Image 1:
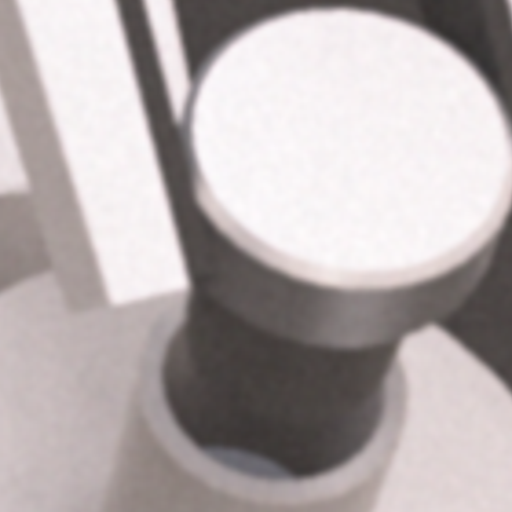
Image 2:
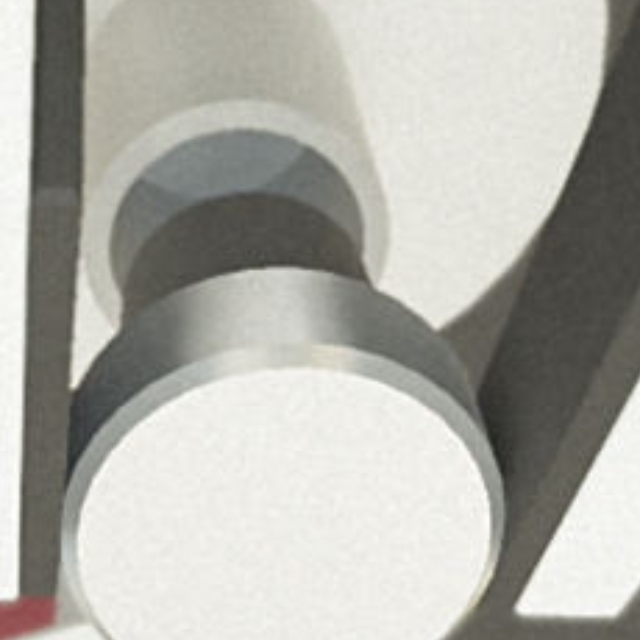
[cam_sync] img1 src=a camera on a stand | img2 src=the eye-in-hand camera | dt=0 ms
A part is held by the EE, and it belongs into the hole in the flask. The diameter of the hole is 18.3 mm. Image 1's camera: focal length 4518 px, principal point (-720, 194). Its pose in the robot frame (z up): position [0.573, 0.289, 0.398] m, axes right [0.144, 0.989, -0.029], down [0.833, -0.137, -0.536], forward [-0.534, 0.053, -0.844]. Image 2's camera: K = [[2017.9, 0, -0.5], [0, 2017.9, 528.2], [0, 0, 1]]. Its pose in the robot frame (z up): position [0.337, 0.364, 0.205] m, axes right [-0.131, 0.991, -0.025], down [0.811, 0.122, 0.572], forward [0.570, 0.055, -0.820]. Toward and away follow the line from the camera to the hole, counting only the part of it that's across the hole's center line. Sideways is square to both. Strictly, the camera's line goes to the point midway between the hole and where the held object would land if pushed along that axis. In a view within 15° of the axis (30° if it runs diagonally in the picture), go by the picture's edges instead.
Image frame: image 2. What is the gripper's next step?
It's lined up and straight, so guide it straight in.
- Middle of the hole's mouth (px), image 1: (273, 383)
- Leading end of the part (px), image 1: (290, 330)
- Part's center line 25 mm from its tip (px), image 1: (343, 161)
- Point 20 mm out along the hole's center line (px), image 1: (313, 255)
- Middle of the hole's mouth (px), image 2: (236, 247)
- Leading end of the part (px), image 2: (245, 305)
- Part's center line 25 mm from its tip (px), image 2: (277, 513)
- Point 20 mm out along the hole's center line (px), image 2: (258, 392)
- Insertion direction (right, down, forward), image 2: [0.02, -0.57, 0.82]
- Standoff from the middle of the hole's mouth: 8.6 mm
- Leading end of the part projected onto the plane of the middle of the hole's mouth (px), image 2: (236, 247)
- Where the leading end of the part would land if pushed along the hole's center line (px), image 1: (273, 383)
